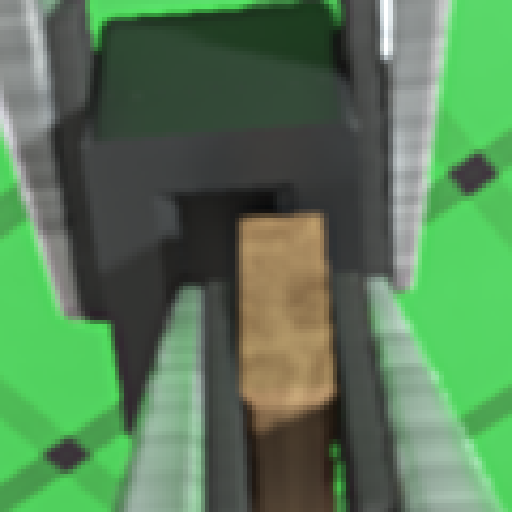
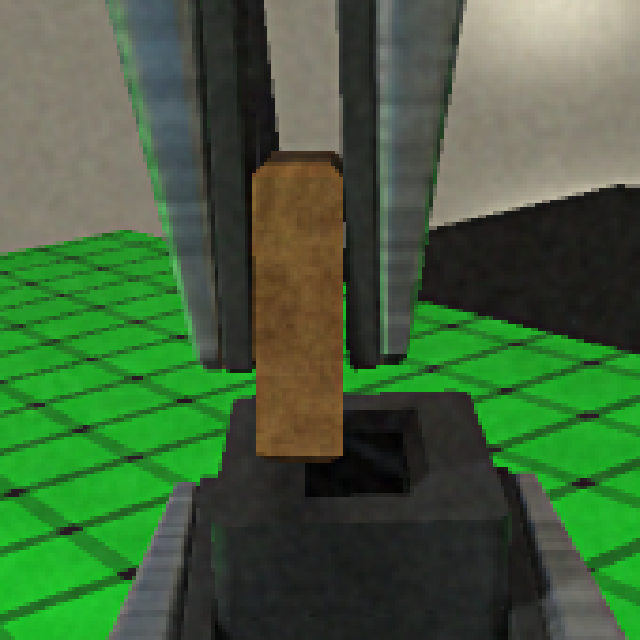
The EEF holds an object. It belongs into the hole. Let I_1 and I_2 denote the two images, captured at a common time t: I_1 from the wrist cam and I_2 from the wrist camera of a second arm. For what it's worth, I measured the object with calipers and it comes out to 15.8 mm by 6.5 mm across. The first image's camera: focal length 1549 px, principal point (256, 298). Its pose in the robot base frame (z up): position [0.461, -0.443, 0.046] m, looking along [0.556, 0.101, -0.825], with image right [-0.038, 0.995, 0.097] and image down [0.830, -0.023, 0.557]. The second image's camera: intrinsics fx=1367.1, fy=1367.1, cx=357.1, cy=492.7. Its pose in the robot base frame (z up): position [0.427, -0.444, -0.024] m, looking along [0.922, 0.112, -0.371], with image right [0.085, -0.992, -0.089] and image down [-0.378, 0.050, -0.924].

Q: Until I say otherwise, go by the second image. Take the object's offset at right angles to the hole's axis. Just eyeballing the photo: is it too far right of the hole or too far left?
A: It's too far left.

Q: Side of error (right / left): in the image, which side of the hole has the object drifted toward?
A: Left

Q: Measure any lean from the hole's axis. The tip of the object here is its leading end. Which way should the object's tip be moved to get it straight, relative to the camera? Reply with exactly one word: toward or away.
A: away

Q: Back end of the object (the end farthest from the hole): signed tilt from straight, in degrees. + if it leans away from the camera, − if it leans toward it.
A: 3°

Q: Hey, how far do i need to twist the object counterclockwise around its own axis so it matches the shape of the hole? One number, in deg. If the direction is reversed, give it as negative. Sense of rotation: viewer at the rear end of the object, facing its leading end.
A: 1

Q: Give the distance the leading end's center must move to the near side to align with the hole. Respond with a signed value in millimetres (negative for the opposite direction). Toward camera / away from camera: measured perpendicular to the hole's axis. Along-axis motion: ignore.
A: -1

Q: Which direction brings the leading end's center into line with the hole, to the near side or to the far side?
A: far side
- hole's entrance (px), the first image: (234, 294)
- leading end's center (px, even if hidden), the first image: (285, 288)
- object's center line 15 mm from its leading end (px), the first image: (289, 409)
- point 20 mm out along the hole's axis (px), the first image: (239, 445)
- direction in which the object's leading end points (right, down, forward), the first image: [-0.01, -0.62, 0.79]
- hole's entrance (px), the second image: (355, 449)
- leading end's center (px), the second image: (302, 437)
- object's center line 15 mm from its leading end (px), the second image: (301, 253)
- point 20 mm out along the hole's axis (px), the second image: (349, 208)
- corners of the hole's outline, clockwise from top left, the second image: (305, 417), (401, 414), (413, 486), (302, 490)
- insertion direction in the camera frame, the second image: [0.02, 0.93, 0.37]
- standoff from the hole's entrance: 2 mm
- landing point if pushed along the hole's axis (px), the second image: (303, 456)
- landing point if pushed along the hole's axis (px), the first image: (284, 277)

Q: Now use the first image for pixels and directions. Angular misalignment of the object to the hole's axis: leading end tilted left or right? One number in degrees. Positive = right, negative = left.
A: 2

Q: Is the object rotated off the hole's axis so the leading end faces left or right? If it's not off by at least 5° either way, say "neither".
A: neither
